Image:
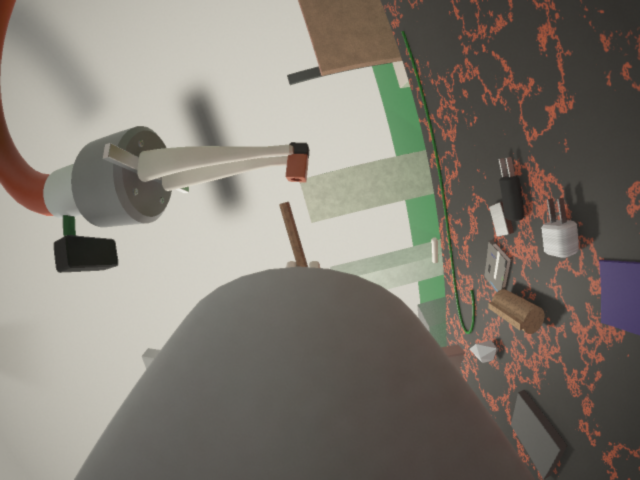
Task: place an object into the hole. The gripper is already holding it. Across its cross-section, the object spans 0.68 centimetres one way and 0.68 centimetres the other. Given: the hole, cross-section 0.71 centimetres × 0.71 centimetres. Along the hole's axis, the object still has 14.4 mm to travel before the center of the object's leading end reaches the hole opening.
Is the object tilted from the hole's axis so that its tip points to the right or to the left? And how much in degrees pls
Left, 22°

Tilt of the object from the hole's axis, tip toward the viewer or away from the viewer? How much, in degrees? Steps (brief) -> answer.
If it were straight, the object would be seen about 80° from end-on
It's seen about 85° from end-on
Its tail end leans 85 - 80 = 5° away from the viewer, so its tip points toward the viewer
Answer: Toward, 5°

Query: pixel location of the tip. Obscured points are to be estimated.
(284, 202)

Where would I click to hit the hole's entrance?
(296, 179)

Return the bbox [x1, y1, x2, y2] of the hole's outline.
[290, 178, 301, 181]

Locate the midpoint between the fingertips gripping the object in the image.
(303, 264)

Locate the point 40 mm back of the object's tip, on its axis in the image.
(301, 261)

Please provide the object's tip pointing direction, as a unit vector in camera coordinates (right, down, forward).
[-0.28, -0.96, -0.08]

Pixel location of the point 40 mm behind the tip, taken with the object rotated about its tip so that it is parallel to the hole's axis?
(278, 264)

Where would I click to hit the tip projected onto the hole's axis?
(293, 201)

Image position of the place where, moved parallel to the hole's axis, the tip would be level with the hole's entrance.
(286, 181)
